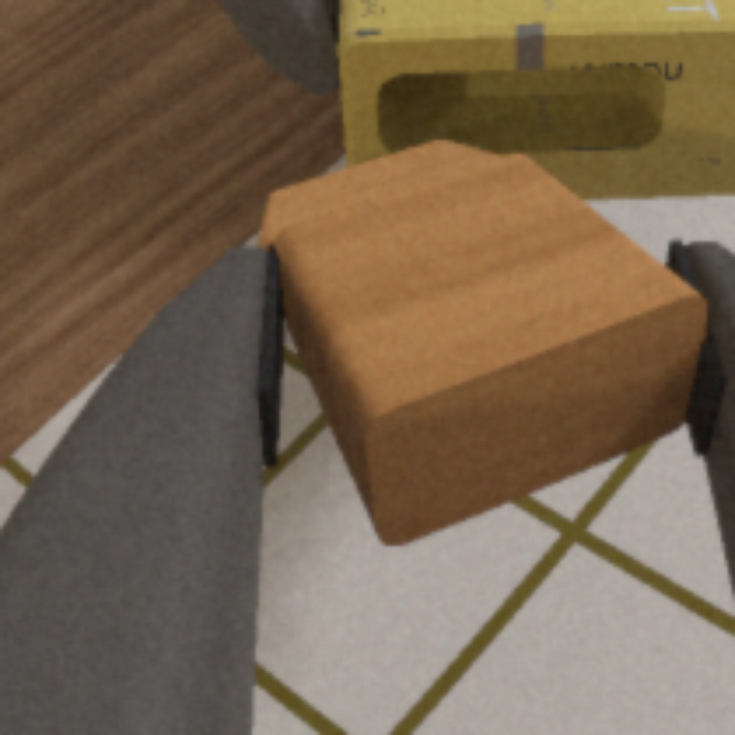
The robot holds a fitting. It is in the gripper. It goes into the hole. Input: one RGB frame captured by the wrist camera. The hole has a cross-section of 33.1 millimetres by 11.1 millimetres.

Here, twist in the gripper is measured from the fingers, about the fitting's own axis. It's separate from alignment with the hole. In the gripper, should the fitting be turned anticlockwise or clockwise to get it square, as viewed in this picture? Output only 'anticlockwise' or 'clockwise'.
clockwise

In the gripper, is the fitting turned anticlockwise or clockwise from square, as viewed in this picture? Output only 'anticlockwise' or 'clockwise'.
anticlockwise

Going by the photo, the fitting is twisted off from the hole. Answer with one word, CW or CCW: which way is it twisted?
CCW

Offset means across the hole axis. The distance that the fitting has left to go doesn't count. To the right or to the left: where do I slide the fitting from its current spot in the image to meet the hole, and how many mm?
To the right, 19 mm

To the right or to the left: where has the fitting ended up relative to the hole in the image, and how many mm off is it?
To the left, 19 mm

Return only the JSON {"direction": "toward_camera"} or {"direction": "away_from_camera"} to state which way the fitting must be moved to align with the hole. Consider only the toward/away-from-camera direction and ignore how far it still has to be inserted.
{"direction": "toward_camera"}

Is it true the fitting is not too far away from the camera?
No

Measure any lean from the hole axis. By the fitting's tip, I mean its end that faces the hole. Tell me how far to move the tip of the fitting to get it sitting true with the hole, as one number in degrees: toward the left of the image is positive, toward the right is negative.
-23.5°

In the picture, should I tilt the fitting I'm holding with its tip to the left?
No

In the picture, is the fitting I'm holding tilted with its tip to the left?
Yes
